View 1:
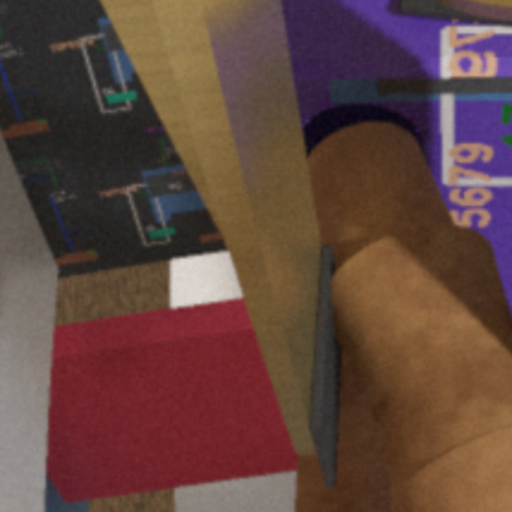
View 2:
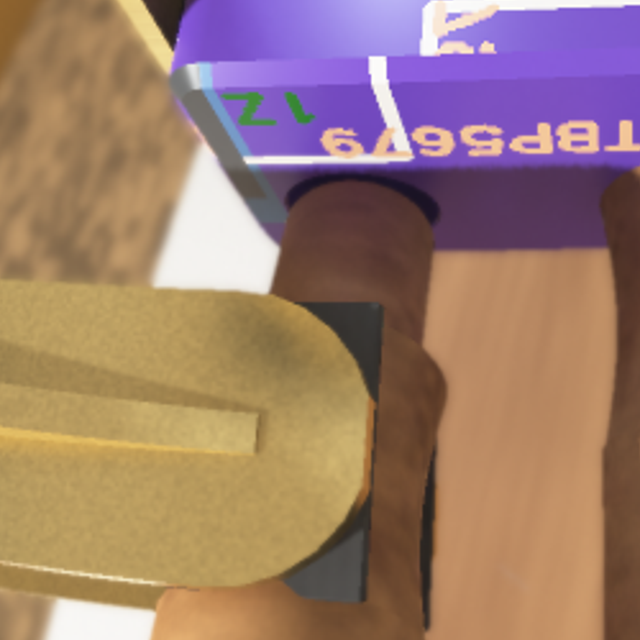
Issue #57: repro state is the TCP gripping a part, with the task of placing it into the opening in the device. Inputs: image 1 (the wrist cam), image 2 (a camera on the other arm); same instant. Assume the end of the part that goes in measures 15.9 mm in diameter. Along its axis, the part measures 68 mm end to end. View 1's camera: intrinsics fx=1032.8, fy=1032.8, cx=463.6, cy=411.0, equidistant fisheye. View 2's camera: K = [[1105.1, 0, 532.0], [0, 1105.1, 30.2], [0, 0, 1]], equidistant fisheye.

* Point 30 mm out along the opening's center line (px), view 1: (349, 345)
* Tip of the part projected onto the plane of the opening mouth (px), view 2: (362, 210)
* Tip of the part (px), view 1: (359, 164)
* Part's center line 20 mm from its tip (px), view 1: (409, 285)
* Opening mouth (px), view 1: (360, 149)

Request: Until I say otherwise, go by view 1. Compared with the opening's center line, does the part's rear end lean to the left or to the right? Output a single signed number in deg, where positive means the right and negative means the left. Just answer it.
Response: +20
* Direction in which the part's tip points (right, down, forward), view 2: [0.02, -0.57, 0.82]
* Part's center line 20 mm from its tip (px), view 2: (333, 384)
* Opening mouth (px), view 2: (362, 210)
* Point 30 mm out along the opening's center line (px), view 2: (340, 487)
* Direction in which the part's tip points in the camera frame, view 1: [-0.35, -0.84, 0.42]
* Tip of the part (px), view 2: (360, 233)

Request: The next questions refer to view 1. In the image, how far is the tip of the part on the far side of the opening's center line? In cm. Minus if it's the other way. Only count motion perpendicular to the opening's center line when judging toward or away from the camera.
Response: 0.00
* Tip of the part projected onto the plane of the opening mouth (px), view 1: (359, 149)

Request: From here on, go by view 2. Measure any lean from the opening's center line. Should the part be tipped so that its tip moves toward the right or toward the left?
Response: Its tip should move toward the left.
